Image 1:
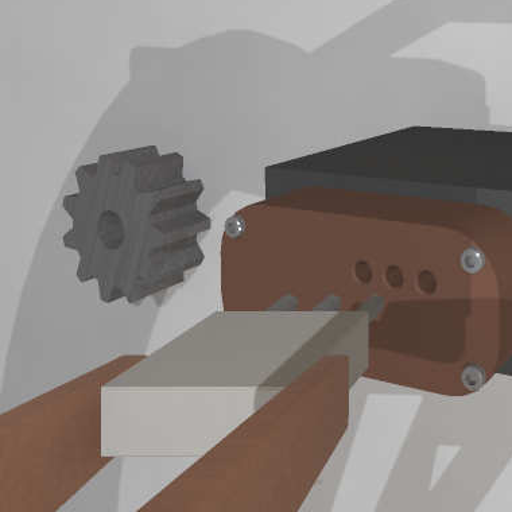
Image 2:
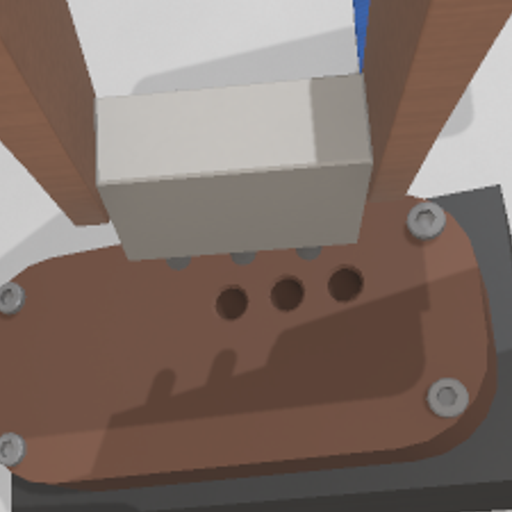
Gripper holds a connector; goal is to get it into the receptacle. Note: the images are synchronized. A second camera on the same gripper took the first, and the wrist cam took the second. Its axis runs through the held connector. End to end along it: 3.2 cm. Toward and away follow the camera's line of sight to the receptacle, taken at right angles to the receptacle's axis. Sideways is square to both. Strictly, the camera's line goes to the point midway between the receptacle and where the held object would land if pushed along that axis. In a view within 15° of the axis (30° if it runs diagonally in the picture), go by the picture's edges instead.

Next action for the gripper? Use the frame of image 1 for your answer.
Swing the connector's tail end 8° up in the image and 15° farther from the camera, pivoting on its leading end. Move the connector 1.8 mm down in the image. Then push it straight in.
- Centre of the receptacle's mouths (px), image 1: (392, 277)
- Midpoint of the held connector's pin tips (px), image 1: (332, 303)
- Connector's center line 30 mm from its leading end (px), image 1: (205, 415)
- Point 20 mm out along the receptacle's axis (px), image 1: (309, 329)
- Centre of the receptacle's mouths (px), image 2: (285, 293)
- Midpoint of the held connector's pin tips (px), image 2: (243, 253)
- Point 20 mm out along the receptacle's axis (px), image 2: (236, 247)
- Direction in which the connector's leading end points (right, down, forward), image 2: [0.10, 0.27, 0.96]
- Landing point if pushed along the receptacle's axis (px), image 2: (276, 285)
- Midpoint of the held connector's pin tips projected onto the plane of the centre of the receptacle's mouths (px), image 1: (388, 270)
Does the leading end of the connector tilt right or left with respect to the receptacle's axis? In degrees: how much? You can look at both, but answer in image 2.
Left, 17°
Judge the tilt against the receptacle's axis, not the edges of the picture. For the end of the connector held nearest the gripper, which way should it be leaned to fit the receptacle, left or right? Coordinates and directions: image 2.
left
